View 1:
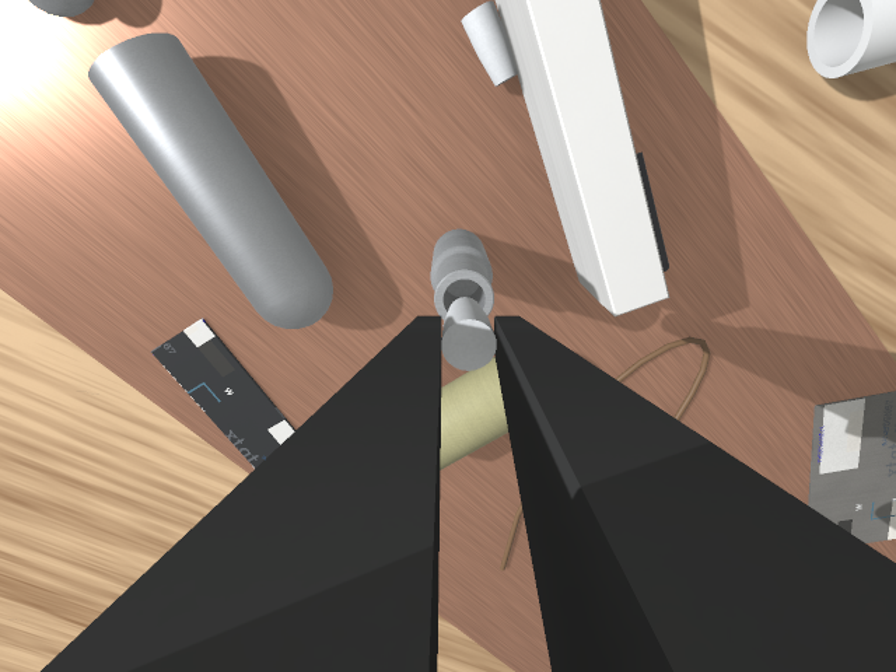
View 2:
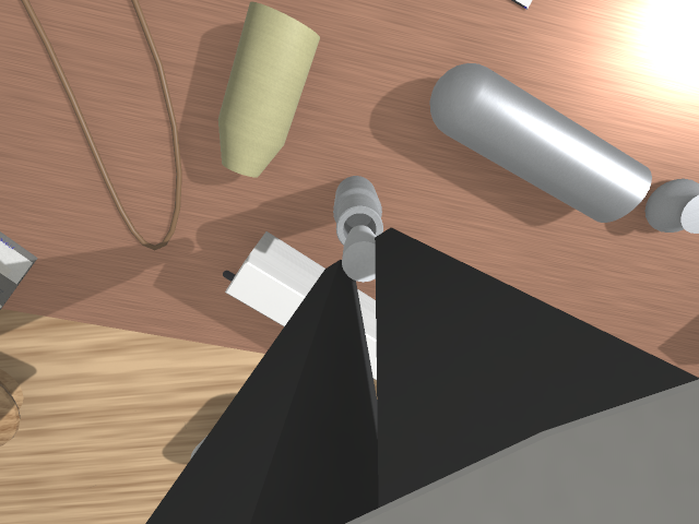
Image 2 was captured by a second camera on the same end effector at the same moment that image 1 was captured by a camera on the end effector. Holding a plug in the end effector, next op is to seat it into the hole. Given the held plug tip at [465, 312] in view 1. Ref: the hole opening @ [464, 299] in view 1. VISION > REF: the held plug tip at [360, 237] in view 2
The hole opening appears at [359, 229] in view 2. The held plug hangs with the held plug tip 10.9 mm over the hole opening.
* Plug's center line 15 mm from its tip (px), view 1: [467, 333]
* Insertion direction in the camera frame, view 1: [0.00, -0.35, 0.93]
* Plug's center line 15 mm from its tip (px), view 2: [362, 253]
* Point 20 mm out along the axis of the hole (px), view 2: [361, 247]
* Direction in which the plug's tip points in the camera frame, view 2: [0.00, -0.35, 0.94]
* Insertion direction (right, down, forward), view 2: [-0.01, -0.35, 0.94]
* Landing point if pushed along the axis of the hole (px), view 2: [359, 228]
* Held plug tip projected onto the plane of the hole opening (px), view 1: [463, 300]
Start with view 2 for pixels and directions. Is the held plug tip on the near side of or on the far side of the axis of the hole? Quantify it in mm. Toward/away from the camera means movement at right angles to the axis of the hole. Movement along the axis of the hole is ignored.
Near side, 0.3 mm
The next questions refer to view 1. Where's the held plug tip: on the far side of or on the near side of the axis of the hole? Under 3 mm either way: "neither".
neither
